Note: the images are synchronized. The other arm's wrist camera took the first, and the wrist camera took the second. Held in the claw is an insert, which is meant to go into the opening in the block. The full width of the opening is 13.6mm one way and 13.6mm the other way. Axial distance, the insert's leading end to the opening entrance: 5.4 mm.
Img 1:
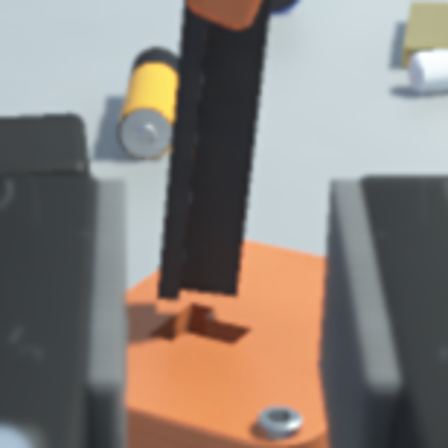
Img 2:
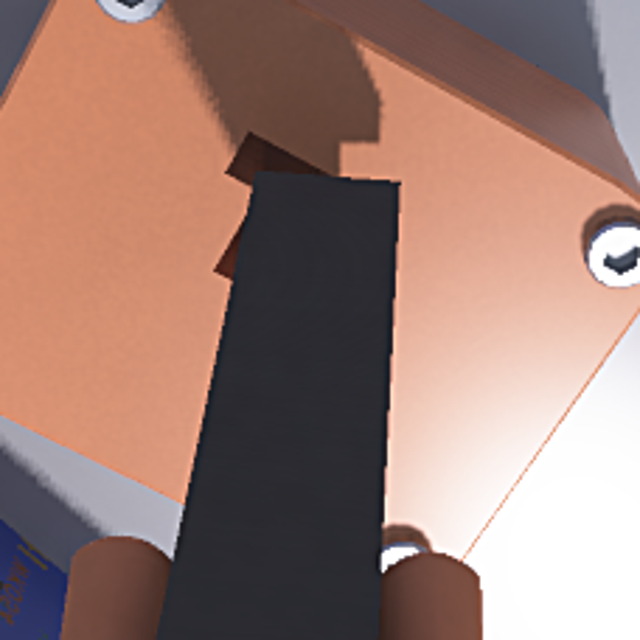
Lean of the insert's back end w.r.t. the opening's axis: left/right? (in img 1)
right

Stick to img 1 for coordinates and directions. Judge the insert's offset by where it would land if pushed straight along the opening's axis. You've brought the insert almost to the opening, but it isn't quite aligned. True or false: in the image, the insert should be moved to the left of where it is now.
False

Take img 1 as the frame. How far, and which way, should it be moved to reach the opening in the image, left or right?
1 mm right

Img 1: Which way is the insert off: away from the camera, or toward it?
away

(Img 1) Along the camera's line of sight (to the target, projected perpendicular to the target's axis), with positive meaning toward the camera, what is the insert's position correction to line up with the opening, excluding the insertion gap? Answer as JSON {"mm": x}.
{"mm": 4}

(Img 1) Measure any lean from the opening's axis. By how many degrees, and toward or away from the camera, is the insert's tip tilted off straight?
4 degrees, away from the camera.

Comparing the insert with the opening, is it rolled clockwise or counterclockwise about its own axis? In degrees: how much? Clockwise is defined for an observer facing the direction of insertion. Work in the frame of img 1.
26° counterclockwise

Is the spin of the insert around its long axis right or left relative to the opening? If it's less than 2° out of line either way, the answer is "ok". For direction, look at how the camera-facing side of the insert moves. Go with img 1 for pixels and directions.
right
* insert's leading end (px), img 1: x=199, y=285
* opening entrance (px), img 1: x=206, y=327
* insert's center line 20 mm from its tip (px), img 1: x=210, y=173
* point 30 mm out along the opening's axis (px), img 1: x=201, y=151
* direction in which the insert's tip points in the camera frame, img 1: [-0.08, 0.89, 0.45]
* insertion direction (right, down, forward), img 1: [0.04, 0.92, 0.39]
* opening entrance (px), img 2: x=278, y=227
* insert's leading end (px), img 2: x=324, y=238
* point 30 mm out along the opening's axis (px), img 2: x=267, y=371
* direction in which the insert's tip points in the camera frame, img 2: [0.08, -0.51, 0.85]
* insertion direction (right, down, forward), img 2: [0.02, -0.41, 0.91]
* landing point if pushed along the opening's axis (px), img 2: x=324, y=216
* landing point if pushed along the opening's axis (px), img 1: x=200, y=315

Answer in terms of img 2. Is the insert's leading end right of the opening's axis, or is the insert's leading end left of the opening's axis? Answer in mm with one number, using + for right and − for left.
4

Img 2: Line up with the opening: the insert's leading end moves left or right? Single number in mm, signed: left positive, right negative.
4
